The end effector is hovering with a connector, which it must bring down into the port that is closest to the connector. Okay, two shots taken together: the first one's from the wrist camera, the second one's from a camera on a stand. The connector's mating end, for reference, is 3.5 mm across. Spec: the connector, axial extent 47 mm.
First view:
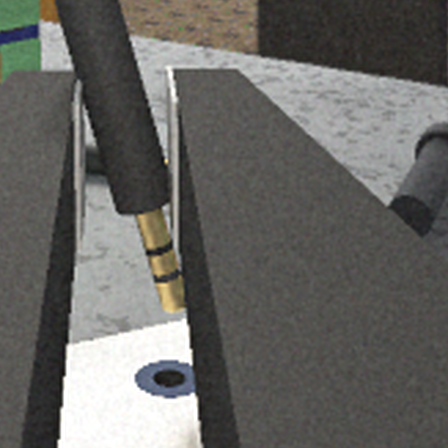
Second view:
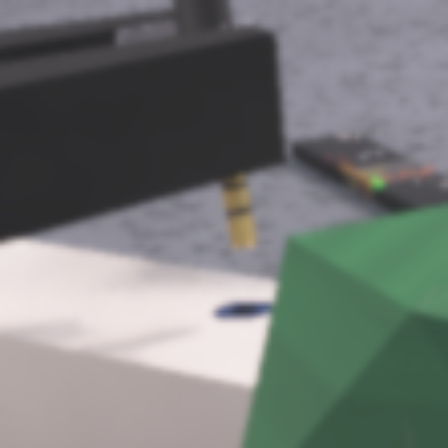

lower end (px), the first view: [176, 307]
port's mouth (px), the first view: [169, 378]
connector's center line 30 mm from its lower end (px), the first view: [109, 78]
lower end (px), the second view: [245, 247]
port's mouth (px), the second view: [243, 310]
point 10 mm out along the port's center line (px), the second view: [237, 238]
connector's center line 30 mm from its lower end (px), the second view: [204, 21]
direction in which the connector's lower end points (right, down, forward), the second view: [0.18, 0.98, 0.10]
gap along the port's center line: 0.009 m
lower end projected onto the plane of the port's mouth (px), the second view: [250, 311]
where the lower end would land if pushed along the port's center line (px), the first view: [177, 376]
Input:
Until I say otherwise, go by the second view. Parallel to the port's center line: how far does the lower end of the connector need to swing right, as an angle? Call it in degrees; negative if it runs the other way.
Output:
-5
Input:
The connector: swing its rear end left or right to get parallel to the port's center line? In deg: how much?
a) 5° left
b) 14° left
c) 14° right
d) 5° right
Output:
d
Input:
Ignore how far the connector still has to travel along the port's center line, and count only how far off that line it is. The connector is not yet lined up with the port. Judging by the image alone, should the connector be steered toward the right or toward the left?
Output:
Toward the left
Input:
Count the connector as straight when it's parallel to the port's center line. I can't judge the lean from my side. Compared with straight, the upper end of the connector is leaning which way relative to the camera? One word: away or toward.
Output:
away
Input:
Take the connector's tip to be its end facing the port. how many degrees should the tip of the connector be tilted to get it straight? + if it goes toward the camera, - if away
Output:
-14°
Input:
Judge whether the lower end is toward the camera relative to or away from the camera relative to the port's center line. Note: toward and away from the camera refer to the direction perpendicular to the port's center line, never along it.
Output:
toward
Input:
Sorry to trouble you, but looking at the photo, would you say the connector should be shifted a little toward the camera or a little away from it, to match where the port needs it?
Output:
away
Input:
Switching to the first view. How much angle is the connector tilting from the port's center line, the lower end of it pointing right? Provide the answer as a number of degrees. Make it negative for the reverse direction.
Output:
15
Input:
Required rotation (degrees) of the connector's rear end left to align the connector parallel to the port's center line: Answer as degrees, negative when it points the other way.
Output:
-15
